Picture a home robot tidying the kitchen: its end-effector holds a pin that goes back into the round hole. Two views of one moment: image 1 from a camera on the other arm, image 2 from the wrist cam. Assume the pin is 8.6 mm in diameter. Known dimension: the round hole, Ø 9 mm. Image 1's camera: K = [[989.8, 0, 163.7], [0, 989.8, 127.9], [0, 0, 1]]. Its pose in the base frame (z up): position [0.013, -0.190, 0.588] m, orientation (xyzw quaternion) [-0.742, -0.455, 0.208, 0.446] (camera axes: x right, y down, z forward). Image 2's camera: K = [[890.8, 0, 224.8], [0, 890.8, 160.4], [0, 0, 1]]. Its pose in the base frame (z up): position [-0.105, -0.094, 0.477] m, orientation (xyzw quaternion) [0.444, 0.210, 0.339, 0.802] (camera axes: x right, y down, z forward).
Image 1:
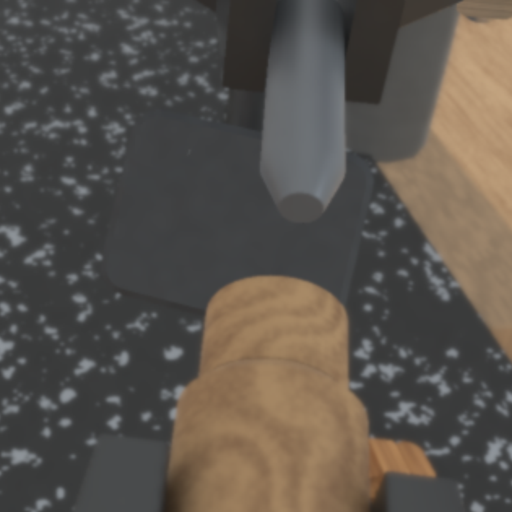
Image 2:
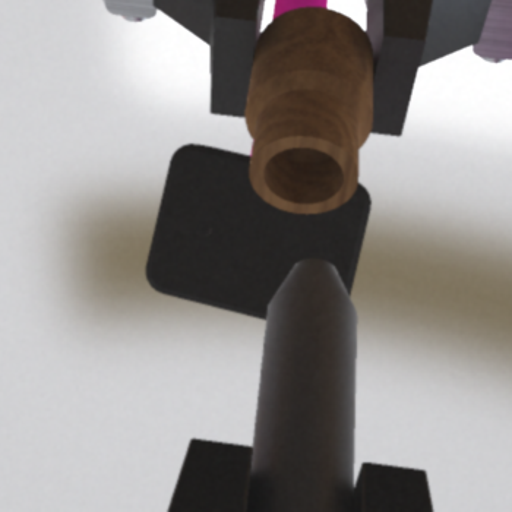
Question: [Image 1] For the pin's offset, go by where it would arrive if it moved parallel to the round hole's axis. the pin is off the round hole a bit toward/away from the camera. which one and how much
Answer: away, 1.0 mm

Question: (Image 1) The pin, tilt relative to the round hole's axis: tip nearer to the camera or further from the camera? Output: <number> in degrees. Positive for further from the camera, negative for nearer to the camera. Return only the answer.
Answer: 0

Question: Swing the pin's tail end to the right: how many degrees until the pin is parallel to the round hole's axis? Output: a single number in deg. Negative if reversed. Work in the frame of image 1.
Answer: 0
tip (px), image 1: (301, 208)
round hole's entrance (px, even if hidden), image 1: (276, 319)
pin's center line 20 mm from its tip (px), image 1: (305, 76)
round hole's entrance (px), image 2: (303, 176)
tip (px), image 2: (314, 272)
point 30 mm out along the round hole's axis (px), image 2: (283, 415)
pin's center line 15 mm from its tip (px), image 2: (306, 405)
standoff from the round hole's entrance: 14.2 mm
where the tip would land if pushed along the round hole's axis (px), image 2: (321, 173)
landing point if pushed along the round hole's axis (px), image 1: (296, 328)
